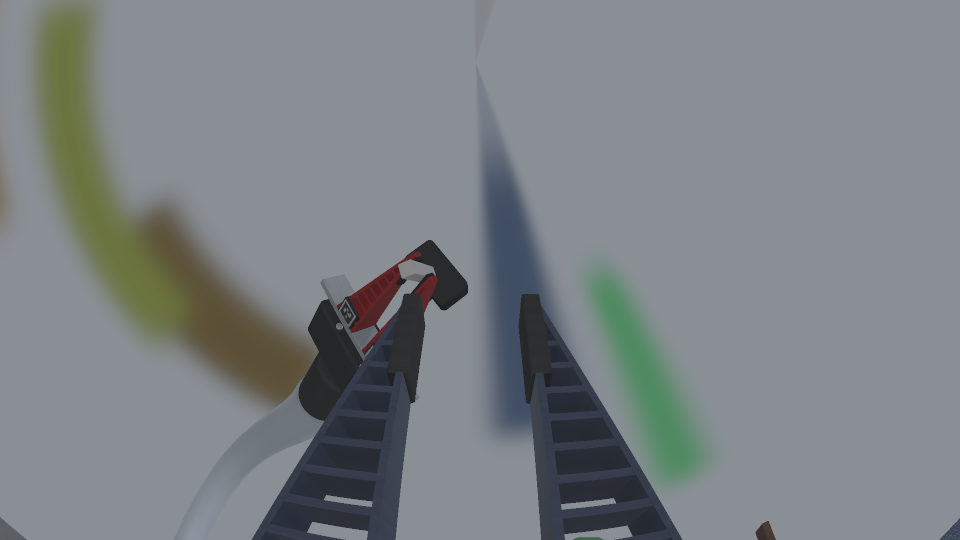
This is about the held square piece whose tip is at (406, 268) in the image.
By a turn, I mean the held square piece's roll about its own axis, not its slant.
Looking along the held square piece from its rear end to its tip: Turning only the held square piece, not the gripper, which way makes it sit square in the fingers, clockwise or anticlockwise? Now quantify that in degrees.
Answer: Clockwise, 17 degrees

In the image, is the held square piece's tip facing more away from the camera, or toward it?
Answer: Toward

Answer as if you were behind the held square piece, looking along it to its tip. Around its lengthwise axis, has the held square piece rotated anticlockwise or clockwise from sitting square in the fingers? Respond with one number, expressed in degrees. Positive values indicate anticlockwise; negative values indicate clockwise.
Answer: 17

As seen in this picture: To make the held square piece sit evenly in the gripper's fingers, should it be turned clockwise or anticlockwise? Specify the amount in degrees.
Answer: Anticlockwise, 17 degrees
